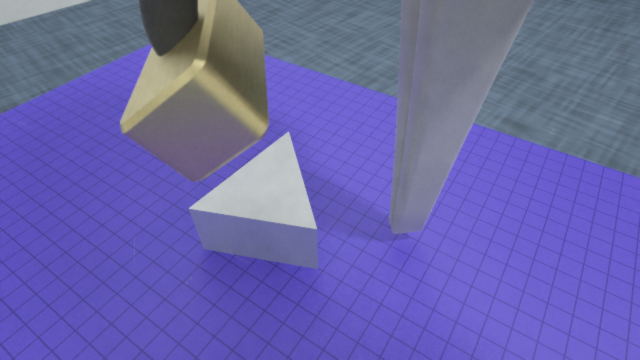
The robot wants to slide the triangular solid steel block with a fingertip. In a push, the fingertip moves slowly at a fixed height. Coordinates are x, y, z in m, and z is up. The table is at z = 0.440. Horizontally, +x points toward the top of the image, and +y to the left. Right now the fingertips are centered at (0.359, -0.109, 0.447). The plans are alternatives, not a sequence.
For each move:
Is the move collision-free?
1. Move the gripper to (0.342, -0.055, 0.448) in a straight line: No.
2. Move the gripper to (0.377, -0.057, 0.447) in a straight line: No.
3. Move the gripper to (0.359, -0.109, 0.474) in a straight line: Yes.
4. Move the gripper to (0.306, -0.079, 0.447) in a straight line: Yes.
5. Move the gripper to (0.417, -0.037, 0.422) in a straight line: No.
